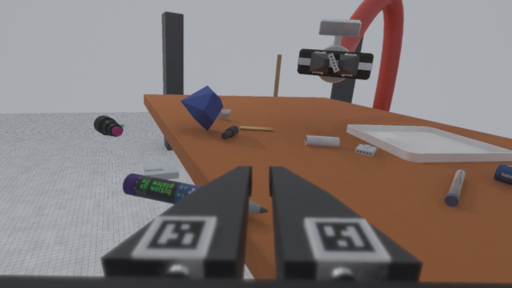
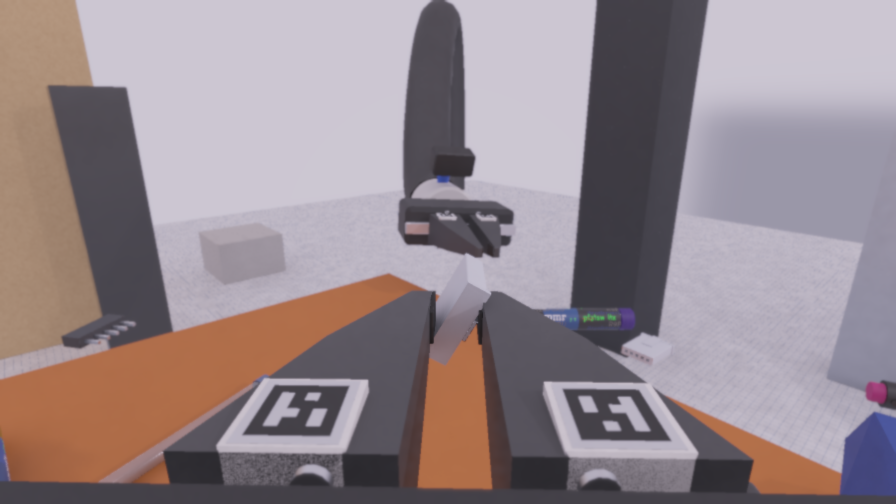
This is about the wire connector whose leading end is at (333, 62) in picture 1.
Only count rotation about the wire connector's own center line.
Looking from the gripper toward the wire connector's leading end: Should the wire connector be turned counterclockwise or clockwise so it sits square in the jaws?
Counterclockwise
